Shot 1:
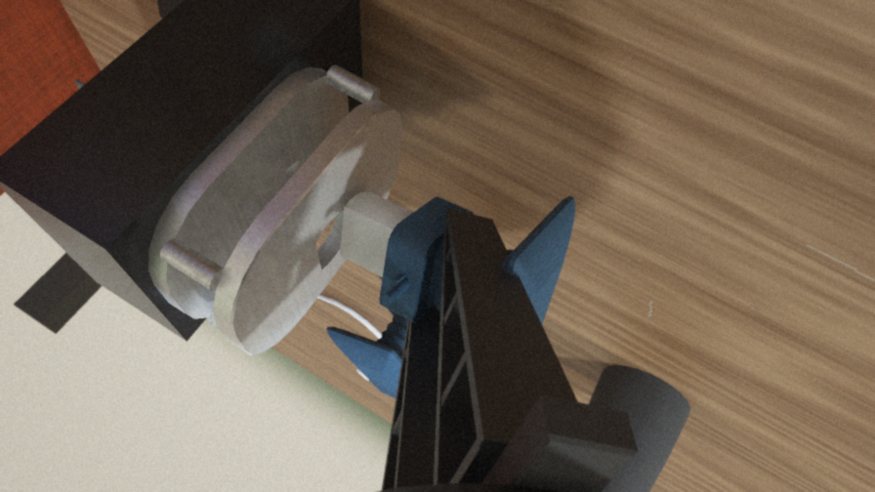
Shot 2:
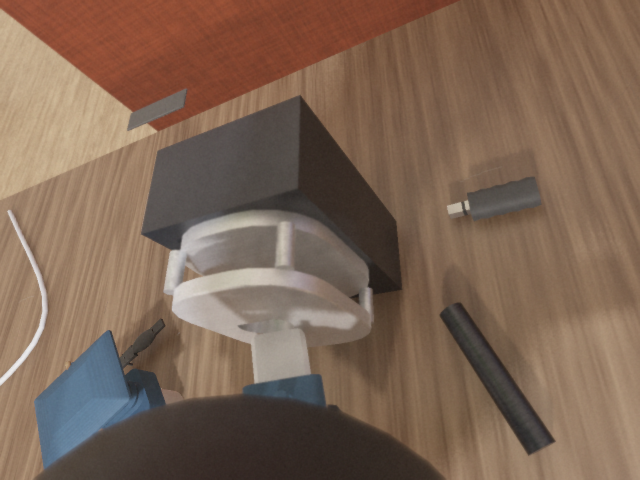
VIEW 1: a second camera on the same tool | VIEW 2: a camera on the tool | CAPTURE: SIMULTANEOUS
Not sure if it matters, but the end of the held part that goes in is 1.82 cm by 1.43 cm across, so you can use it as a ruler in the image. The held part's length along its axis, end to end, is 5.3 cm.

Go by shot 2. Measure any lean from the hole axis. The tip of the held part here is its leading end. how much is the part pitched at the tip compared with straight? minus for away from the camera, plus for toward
-6.2°
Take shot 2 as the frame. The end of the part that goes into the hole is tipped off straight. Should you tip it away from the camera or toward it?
toward
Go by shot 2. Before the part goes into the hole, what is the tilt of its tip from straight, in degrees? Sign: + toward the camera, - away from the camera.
-6.2°
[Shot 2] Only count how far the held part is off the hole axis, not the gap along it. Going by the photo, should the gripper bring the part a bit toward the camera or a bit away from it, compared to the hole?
A bit toward the camera, 6.1 mm.
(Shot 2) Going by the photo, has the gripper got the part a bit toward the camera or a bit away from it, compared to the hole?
A bit away from the camera, 6.1 mm.
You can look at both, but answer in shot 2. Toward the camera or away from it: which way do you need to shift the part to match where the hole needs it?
Toward
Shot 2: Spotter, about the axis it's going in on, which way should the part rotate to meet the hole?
Counterclockwise
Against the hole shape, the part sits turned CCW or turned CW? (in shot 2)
CW
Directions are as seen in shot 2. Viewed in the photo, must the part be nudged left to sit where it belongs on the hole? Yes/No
Yes
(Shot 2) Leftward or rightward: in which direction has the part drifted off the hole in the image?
Rightward
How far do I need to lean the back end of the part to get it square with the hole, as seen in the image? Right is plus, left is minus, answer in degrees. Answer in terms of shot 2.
-8.8°
